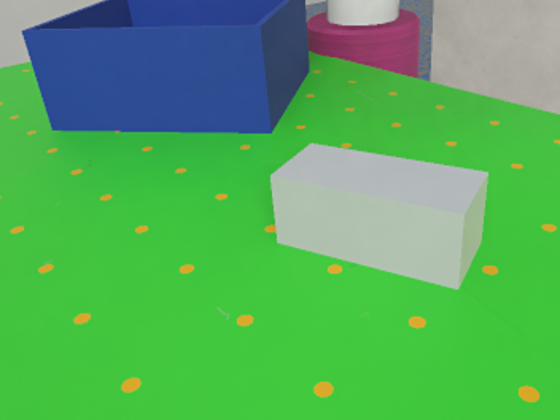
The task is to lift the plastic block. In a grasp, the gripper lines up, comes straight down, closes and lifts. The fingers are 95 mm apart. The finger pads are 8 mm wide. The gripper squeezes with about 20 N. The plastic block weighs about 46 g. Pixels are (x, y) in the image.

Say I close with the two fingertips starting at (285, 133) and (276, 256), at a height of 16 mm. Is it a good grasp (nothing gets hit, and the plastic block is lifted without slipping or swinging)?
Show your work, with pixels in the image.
Way in: clear.
The fingers overlap it by 11 mm from their tips.
They only catch its edge, so the first finger pushes it aside.
Answer: No.
